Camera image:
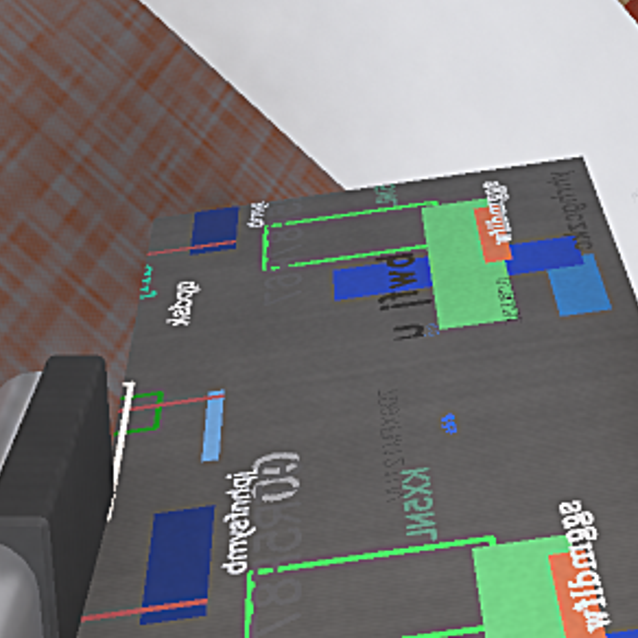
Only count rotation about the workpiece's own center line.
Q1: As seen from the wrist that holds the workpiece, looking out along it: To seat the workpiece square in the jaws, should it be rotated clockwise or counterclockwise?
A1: clockwise
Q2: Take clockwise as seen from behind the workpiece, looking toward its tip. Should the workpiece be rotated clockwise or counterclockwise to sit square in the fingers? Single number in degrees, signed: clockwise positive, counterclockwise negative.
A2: 8
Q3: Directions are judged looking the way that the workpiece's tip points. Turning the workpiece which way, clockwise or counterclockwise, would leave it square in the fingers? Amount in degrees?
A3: clockwise, 8 deg
